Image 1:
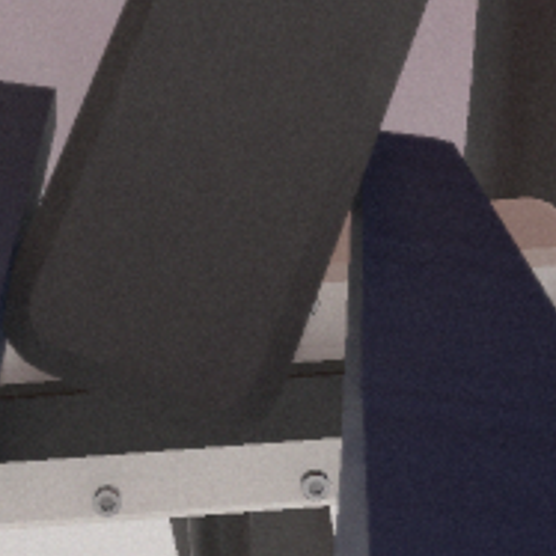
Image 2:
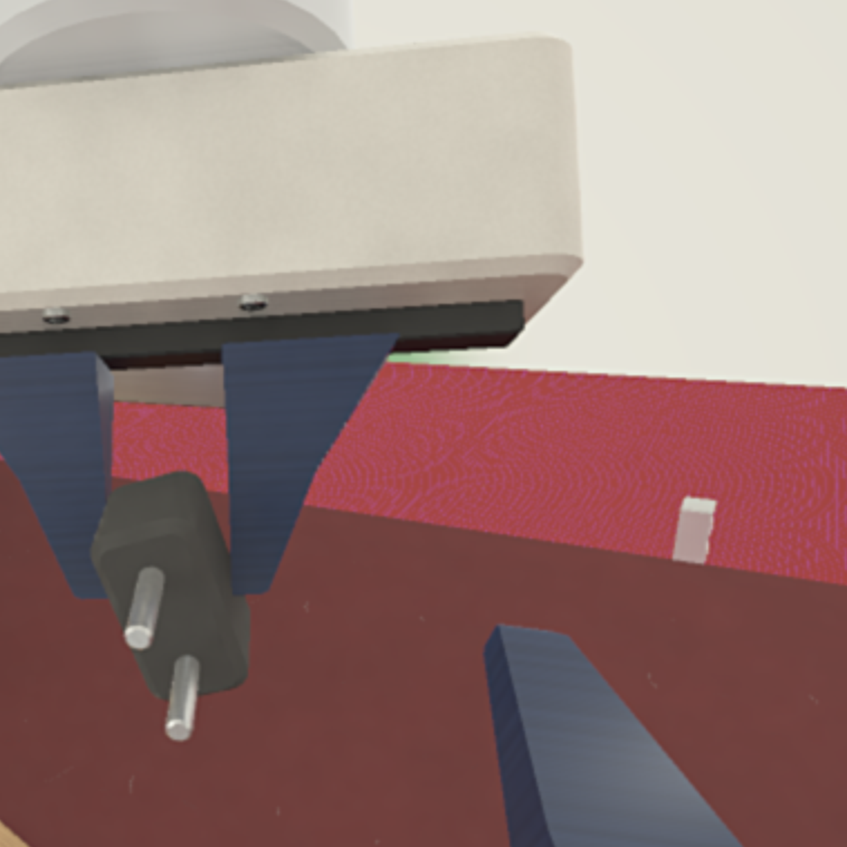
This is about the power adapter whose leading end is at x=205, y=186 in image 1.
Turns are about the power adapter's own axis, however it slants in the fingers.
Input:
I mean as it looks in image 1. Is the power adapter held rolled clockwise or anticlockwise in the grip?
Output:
clockwise

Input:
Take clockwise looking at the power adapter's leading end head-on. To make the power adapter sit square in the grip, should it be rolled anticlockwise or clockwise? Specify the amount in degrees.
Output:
clockwise, 14 deg

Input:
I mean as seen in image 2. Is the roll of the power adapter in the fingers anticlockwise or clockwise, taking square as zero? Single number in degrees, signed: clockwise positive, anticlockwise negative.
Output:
-14

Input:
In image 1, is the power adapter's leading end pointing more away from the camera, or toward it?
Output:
away

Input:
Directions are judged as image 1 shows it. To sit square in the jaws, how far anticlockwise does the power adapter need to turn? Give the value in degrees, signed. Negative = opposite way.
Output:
14
